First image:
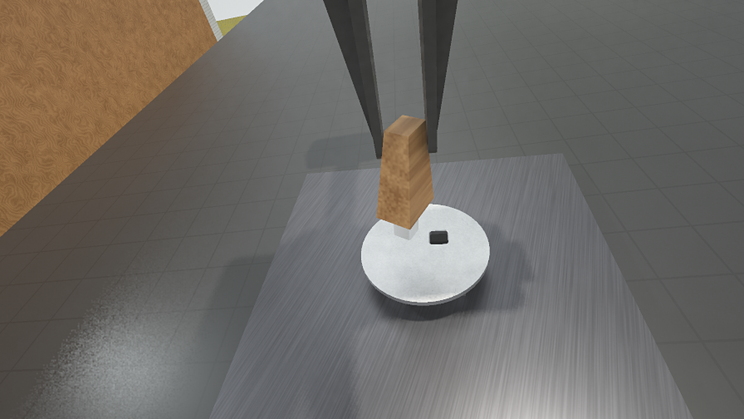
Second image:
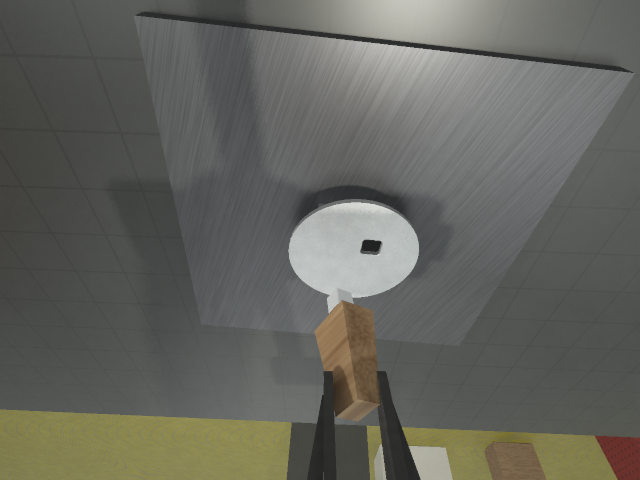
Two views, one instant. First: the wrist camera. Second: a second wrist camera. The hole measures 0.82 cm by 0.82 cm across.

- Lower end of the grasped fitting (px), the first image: [405, 231]
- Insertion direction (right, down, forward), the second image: [0.03, -0.65, 0.76]

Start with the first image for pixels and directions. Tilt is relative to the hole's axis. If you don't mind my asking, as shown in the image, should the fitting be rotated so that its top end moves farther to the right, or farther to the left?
Its top end should move 6° farther to the left.

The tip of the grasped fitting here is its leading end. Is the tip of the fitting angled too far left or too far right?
Too far left

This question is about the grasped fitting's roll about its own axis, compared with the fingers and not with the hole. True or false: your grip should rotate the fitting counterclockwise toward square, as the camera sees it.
True
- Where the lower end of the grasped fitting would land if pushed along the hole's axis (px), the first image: [410, 259]
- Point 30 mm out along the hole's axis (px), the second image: [378, 304]
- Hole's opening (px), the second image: [371, 247]
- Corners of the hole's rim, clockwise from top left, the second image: [363, 239], [383, 241], [378, 255], [360, 254]
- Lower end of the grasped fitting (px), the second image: [339, 296]

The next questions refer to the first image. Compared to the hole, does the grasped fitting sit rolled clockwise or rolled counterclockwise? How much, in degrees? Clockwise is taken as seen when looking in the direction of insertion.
Clockwise, 25°

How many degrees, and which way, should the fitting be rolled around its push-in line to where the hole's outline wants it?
25° counterclockwise.

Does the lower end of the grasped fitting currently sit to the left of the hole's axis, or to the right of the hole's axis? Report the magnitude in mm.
Left, 13.2 mm

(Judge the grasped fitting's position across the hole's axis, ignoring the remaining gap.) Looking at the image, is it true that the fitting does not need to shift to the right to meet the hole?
No
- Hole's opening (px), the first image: [438, 236]
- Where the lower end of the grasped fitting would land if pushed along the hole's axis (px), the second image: [338, 265]
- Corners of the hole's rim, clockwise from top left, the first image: [429, 230], [447, 229], [448, 243], [429, 244]
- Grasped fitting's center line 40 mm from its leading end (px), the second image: [354, 391]
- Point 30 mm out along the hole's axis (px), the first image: [434, 184]

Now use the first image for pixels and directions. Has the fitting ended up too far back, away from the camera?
No
